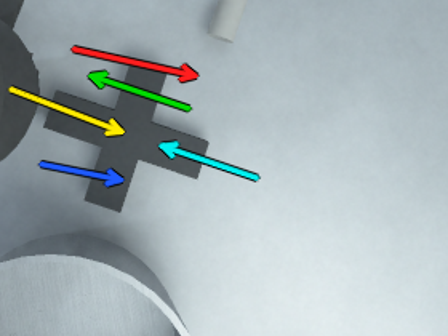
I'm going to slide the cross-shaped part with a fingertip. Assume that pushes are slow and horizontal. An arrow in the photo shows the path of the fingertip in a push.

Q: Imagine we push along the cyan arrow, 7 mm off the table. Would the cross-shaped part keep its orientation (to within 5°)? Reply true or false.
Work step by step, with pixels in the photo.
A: The push goes from (256, 177) to (162, 146).
In the photo, it goes mostly left.
The center of mass is at (126, 133).
The push's line passes through the center of mass.
Pushing left, through the center of mass, slides it with almost no turn.
Answer: true
